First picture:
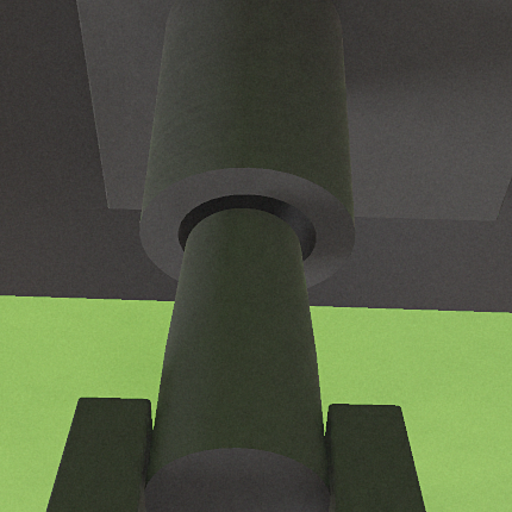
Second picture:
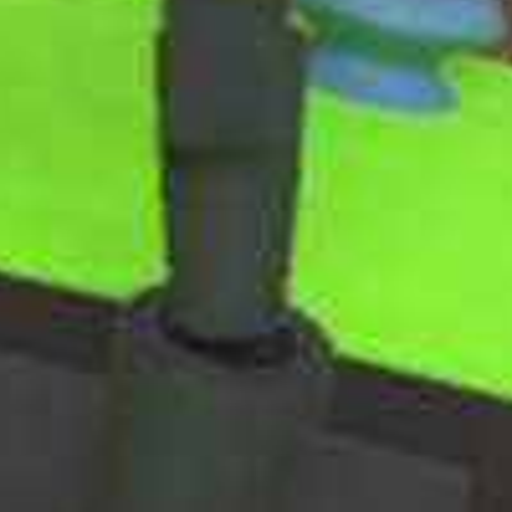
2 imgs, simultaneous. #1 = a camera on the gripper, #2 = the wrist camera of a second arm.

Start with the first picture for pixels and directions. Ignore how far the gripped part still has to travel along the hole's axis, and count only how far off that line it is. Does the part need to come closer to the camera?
No.

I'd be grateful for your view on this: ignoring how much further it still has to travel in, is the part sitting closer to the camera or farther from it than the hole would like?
closer

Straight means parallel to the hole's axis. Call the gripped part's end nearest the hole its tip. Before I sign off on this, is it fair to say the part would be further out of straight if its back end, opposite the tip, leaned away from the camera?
No
